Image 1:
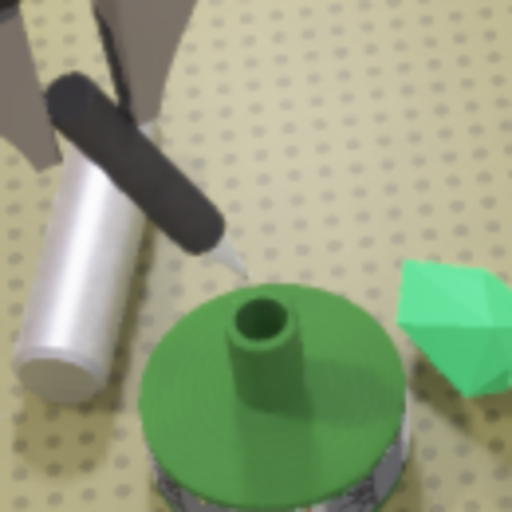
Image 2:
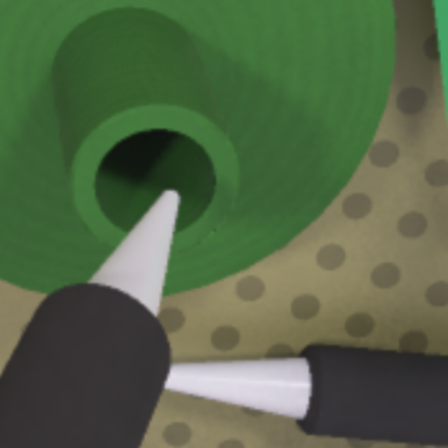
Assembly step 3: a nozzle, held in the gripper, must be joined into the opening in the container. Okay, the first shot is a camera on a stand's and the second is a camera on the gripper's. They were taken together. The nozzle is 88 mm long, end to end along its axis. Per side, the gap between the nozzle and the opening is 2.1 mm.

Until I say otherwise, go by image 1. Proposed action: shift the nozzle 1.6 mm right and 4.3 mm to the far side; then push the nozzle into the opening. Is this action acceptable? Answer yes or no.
No. That move goes the wrong way. Tilt the nozzle's tail end 19° right and 8° to the far side, pivoting on its leading end. Shift the nozzle 1.6 mm right and 4.3 mm to the near side. Then push it straight in.
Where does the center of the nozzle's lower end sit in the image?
(247, 276)
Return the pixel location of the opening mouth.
(261, 319)
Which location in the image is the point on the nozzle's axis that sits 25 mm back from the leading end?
(200, 230)
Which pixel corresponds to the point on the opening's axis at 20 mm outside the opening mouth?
(252, 266)
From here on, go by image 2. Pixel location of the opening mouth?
(155, 183)
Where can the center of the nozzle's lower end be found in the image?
(170, 197)
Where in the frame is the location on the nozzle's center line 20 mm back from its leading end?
(115, 313)
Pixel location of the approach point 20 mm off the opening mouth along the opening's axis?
(184, 291)
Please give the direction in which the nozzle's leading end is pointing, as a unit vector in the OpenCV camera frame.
[0.32, -0.34, 0.88]
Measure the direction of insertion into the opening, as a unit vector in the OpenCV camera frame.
[-0.03, -0.33, 0.94]
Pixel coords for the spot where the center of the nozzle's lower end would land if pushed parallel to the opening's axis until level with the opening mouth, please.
(155, 142)
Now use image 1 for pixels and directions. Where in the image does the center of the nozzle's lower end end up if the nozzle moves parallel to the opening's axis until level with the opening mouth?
(251, 305)
